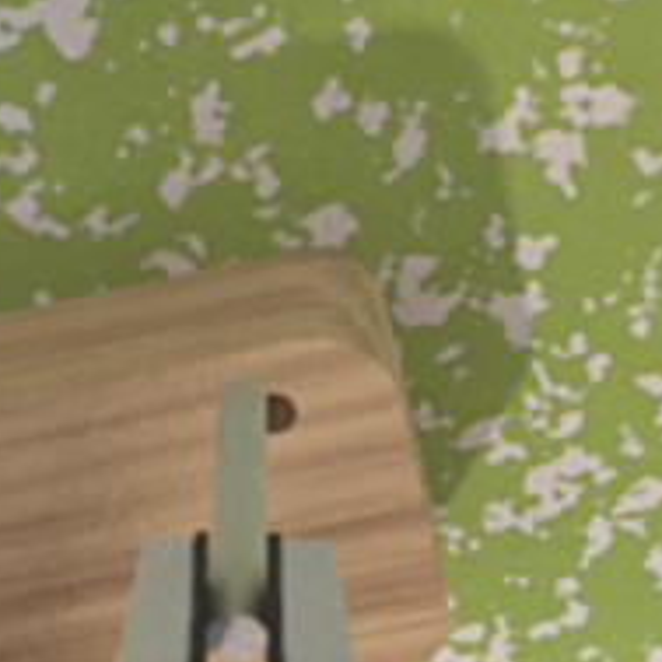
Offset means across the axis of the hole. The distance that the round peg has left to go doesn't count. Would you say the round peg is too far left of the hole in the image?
Yes
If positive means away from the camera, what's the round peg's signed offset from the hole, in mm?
-8 mm
